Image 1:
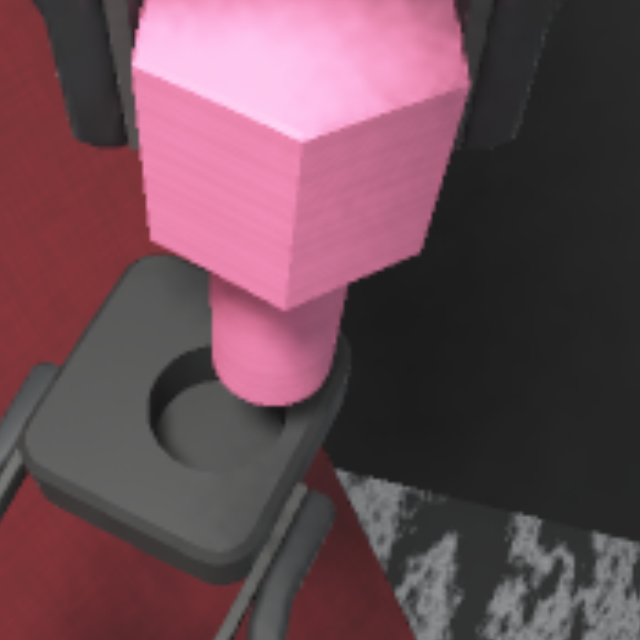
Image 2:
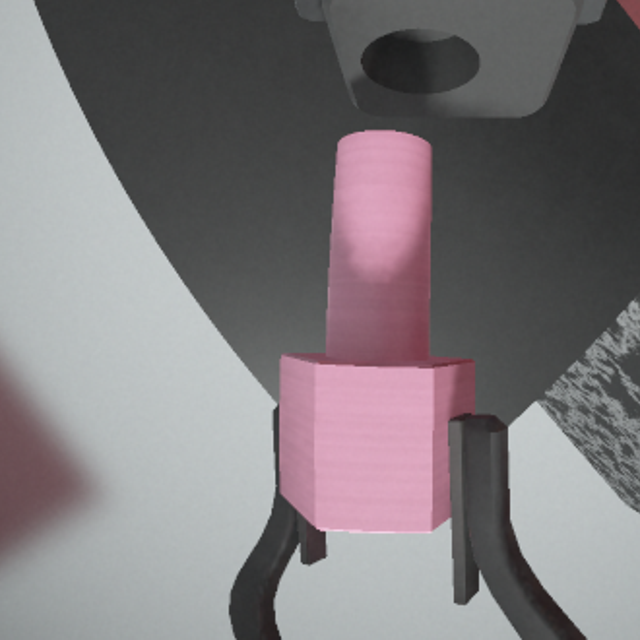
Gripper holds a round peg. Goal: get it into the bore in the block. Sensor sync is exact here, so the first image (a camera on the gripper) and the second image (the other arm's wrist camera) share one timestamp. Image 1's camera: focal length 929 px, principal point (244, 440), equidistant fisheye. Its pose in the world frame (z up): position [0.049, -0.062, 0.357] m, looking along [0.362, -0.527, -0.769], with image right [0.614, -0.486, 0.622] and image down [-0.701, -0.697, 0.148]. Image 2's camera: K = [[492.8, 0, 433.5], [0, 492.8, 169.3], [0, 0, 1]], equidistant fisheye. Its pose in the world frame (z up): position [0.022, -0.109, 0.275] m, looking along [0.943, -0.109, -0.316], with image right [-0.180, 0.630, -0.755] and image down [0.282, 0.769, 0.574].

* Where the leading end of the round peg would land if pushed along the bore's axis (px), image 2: (388, 80)
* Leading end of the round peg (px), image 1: (272, 352)
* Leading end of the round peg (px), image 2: (384, 149)

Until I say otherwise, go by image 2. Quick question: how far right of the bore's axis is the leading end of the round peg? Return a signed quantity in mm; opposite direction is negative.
-6.2

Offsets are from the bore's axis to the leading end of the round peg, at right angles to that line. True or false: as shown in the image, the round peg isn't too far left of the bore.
False
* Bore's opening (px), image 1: (217, 407)
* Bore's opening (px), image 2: (420, 64)

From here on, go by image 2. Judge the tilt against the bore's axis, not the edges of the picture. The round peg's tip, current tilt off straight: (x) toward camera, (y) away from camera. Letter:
x

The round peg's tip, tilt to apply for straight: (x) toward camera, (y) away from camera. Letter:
y
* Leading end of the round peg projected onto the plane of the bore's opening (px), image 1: (270, 394)
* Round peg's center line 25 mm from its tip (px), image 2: (379, 281)
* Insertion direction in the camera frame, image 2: [0.01, -0.93, 0.36]
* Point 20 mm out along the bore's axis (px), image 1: (212, 350)
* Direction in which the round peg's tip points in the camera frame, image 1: [-0.02, 0.41, 0.91]

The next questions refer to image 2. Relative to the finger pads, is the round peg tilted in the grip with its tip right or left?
Right

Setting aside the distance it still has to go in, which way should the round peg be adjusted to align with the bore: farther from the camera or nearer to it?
Nearer
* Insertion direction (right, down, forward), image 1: [0.01, 0.38, 0.93]
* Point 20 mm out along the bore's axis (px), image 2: (418, 161)
